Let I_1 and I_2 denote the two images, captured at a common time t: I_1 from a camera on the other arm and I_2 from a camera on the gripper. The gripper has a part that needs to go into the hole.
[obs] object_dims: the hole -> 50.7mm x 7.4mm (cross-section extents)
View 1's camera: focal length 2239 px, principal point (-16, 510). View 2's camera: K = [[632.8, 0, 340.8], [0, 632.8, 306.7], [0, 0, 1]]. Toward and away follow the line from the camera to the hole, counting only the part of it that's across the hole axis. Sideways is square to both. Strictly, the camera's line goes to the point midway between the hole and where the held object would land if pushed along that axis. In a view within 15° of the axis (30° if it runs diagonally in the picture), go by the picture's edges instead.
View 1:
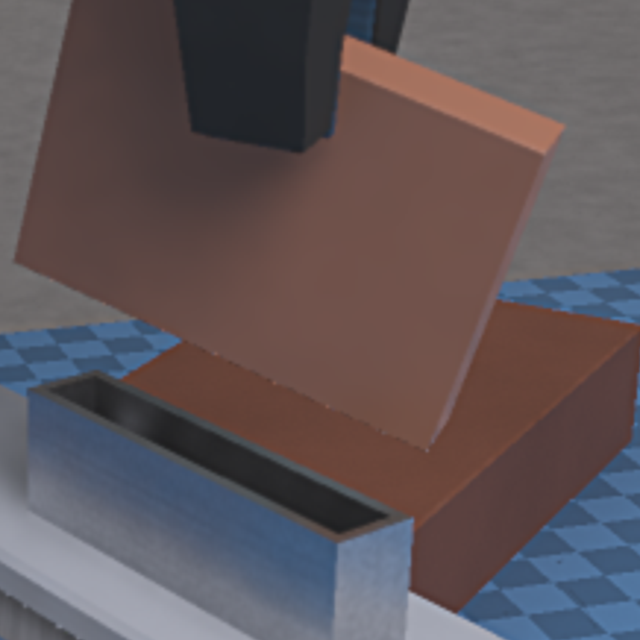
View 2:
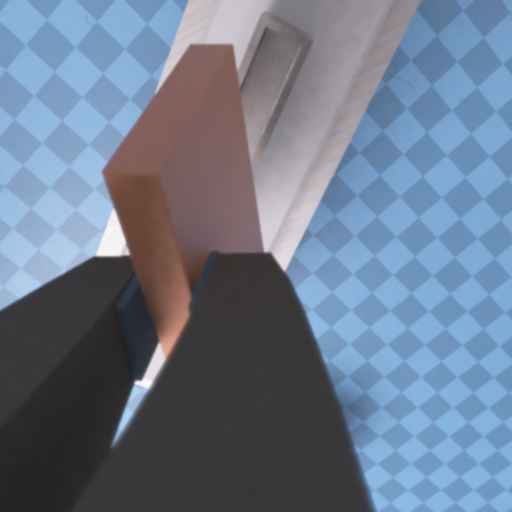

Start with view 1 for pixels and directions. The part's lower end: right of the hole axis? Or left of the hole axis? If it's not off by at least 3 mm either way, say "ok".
ok

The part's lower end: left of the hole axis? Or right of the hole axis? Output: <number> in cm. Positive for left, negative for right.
-0.19
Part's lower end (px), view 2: (235, 181)

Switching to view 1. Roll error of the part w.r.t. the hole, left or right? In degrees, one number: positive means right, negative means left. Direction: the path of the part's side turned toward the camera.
28

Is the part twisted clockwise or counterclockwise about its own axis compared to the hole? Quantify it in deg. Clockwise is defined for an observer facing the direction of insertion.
Counterclockwise, 28 deg
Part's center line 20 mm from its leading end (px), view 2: (207, 249)
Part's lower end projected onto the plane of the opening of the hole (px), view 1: (223, 443)
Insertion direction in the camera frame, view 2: [-0.05, -0.45, 0.89]
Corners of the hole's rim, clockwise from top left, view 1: (45, 389), (95, 375), (391, 516), (338, 534)
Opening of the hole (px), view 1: (206, 448)
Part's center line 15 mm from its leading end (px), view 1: (261, 227)
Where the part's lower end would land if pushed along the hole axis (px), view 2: (242, 164)
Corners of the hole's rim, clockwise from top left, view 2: (265, 26), (302, 45), (201, 271), (169, 258)
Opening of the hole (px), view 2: (231, 159)
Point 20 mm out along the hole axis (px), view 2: (218, 187)
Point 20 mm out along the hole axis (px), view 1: (211, 277)

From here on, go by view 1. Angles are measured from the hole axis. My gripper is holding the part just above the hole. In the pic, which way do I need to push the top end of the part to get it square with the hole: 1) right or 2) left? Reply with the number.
2

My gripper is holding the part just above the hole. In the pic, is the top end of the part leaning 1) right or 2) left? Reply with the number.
1
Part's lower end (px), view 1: (226, 341)
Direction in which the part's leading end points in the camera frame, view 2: [0.11, -0.69, 0.71]

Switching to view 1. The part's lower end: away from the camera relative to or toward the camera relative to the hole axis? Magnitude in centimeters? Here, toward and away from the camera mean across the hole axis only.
Away, 0.15 cm

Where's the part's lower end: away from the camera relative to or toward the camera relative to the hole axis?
Away

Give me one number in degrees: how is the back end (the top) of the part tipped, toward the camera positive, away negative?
+15°

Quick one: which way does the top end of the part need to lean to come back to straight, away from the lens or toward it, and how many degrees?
Away from the lens, 15°
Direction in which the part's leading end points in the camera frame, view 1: [-0.17, 0.74, 0.64]
